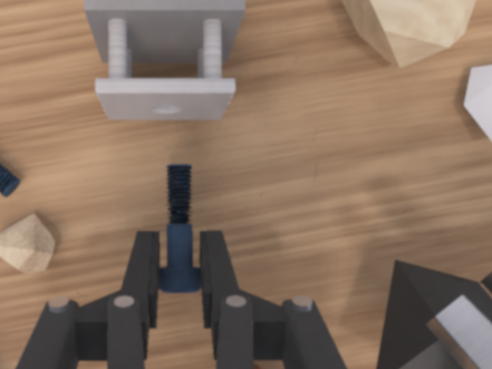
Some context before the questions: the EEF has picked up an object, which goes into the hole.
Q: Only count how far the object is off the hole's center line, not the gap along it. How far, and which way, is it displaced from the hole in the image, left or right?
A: 4 mm right
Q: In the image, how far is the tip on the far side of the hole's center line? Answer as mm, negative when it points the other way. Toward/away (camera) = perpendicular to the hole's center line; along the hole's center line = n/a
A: -2
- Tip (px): [179, 165]
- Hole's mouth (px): [166, 109]
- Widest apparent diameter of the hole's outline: 27 px
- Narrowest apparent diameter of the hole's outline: 6 px
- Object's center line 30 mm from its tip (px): [179, 266]
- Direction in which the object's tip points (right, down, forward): [-0.01, -1.00, 0.03]
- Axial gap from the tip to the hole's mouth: 17 mm
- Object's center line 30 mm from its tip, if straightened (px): [179, 266]
